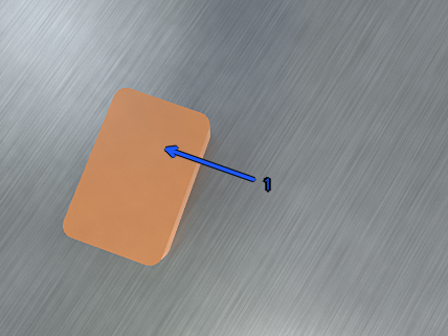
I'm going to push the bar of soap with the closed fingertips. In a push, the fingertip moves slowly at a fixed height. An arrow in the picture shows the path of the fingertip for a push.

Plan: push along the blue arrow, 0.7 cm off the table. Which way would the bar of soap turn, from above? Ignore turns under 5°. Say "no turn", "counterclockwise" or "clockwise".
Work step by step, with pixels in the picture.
The push goes from [253, 179] to [166, 149].
In the picture, it goes mostly left.
The center of mass is at [142, 176].
The push's line passes above the center of mass.
Pushing left, above the center of mass, turns it counterclockwise.
Answer: counterclockwise
